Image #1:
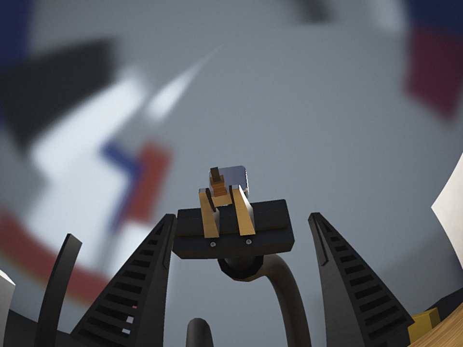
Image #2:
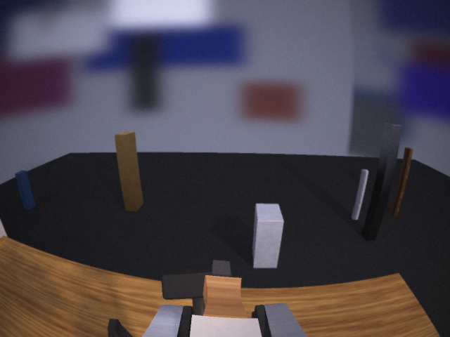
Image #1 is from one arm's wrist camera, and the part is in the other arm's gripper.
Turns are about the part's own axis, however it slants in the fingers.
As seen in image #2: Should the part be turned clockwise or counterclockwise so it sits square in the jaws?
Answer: Counterclockwise
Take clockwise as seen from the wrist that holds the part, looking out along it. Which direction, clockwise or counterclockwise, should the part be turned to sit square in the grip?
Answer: Counterclockwise
